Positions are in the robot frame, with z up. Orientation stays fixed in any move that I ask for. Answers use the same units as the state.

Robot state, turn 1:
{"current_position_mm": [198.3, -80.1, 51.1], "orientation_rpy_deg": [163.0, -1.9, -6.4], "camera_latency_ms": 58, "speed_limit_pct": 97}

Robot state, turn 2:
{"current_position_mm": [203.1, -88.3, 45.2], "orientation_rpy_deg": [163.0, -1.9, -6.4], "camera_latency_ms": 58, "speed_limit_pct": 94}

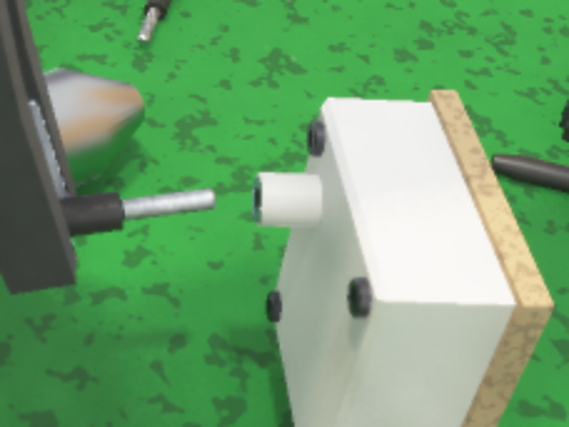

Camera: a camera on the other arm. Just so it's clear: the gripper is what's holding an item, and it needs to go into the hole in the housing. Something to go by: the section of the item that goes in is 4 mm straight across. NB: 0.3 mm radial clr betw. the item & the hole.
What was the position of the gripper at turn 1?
[198.3, -80.1, 51.1]
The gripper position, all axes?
[203.1, -88.3, 45.2]
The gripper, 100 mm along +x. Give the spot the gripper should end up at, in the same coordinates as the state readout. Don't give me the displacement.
[303.1, -88.3, 45.2]
